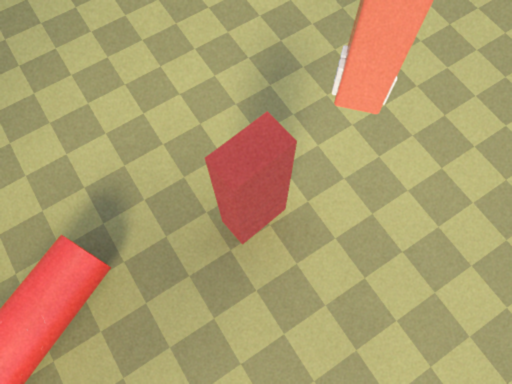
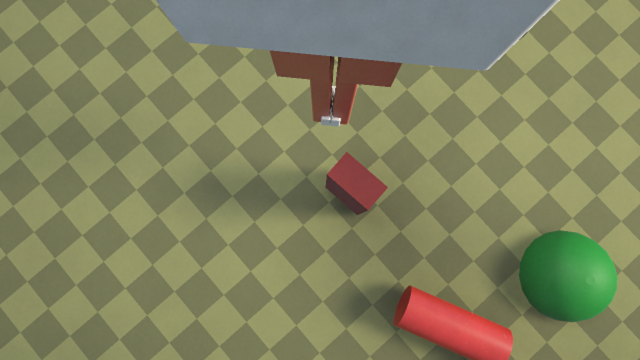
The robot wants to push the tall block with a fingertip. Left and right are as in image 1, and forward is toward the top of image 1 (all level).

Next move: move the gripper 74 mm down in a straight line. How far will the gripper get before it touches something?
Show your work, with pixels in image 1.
Path of the gripper's tip: (359, 88) to (328, 172)
Height above the table: 112 mm to 38 mm
Nothing is in the way.
Answer: All the way
